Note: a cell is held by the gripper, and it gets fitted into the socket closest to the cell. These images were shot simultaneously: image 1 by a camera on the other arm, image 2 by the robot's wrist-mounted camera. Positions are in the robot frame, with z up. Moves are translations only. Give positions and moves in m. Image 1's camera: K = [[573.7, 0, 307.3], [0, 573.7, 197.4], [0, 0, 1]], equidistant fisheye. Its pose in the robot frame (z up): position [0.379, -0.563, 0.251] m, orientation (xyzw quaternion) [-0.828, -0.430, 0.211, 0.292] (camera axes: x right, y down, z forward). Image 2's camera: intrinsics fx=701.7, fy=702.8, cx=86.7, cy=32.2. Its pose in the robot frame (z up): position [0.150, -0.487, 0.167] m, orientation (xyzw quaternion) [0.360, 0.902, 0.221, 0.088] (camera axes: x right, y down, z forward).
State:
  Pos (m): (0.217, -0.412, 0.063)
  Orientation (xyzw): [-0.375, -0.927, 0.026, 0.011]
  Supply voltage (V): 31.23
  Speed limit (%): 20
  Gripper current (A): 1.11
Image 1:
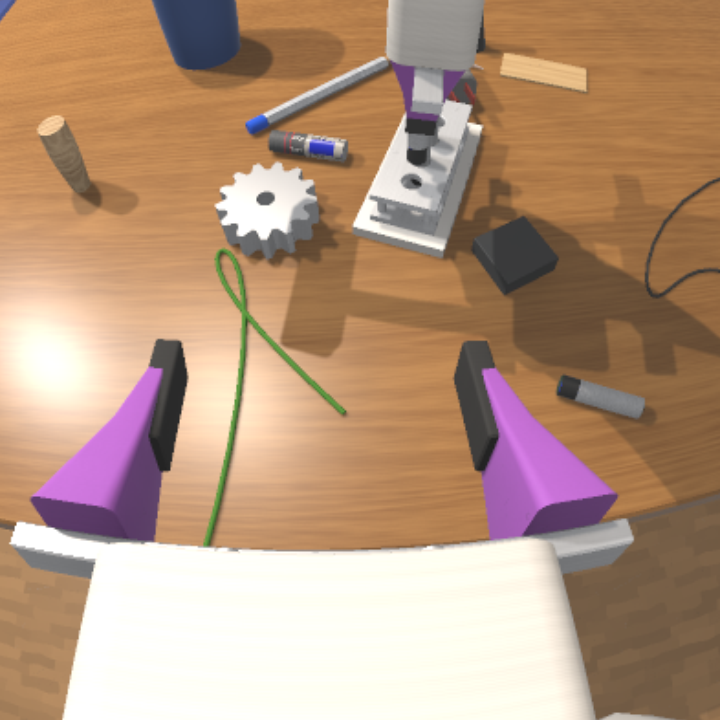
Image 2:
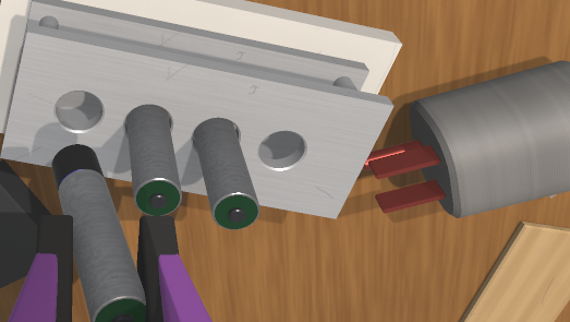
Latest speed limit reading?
20%
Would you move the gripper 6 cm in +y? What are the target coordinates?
(0.217, -0.352, 0.063)
